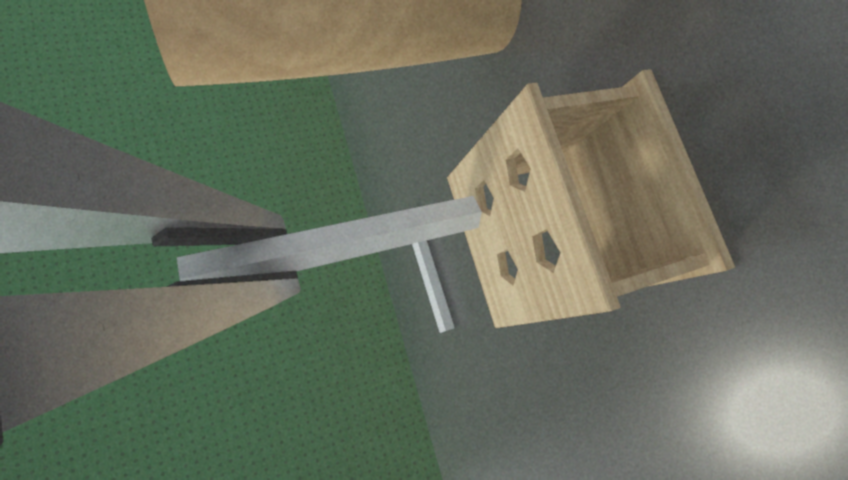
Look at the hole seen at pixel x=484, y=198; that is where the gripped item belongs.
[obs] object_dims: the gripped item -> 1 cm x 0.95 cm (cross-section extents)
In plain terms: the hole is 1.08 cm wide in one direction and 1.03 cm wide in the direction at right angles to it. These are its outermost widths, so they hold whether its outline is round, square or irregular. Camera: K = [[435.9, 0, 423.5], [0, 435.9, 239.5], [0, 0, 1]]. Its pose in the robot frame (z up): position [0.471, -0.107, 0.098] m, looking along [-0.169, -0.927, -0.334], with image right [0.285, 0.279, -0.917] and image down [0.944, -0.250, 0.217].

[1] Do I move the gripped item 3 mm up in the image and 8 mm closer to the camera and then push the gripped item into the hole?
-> Yes. It's already straight, so go ahead.
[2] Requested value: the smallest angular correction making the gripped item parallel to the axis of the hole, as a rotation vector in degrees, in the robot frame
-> [0, 0, 0]
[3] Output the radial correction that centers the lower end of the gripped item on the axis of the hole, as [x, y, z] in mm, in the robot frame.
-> [-1.2, 8.7, 0.0]
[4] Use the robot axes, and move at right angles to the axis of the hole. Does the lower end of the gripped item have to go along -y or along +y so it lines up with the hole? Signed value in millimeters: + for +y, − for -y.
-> 9
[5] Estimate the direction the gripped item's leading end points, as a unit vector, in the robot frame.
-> [0.00, 0.00, -1.00]
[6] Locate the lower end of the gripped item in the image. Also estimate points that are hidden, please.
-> (473, 211)
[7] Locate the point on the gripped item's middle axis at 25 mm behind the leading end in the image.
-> (397, 228)
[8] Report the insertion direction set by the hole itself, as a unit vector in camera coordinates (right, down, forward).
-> [0.92, -0.22, 0.33]
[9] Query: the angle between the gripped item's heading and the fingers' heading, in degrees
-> 39
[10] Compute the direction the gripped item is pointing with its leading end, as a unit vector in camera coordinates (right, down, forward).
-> [0.92, -0.22, 0.33]
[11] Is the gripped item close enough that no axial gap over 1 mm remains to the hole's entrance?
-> yes
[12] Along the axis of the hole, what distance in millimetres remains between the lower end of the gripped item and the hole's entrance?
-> 0 mm
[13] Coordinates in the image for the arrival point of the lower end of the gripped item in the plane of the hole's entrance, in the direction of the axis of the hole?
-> (473, 211)
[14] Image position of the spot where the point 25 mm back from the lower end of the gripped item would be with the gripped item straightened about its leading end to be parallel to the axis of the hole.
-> (397, 228)
